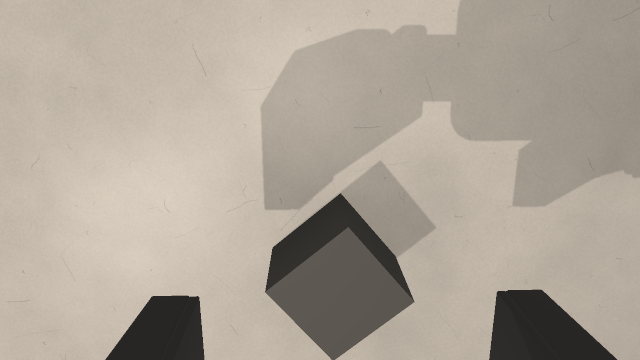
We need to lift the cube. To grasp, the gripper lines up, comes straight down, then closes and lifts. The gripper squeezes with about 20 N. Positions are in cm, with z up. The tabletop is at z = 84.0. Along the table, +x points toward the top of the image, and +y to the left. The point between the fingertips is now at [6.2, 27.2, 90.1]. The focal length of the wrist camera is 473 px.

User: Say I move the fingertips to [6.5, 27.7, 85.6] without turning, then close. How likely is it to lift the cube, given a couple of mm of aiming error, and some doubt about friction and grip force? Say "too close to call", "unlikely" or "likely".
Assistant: likely
